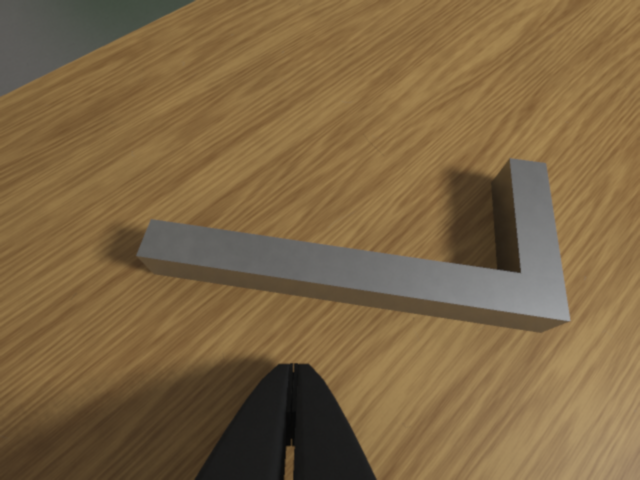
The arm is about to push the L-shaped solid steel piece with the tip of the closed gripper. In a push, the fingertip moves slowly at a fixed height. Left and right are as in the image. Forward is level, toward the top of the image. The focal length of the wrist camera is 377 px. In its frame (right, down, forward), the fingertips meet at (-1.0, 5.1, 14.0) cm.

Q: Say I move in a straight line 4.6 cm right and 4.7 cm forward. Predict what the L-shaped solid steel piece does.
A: It slides along with almost no turn.

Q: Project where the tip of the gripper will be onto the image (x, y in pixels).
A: (405, 262)

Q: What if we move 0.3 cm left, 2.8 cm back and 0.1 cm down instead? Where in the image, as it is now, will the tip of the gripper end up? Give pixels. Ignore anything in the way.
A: (281, 465)

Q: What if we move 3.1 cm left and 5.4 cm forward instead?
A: (225, 245)

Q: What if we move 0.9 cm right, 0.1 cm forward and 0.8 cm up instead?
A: (319, 373)

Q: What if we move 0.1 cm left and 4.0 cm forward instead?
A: (295, 277)

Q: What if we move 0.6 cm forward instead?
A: (294, 362)
